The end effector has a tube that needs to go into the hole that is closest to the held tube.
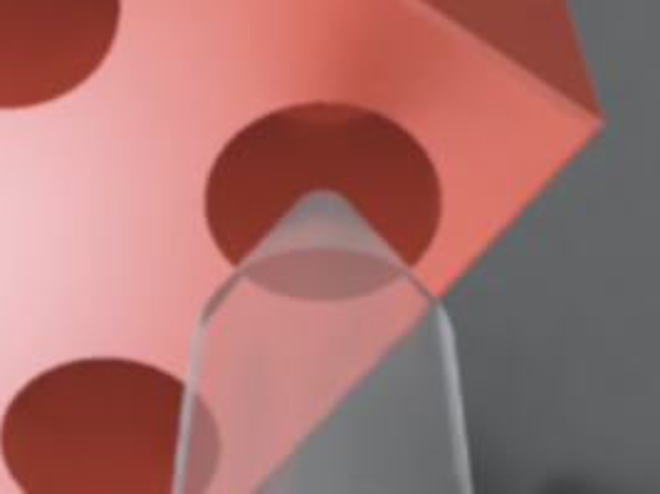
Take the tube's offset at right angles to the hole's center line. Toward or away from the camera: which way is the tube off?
Toward the camera

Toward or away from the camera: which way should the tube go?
Away from the camera

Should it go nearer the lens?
No
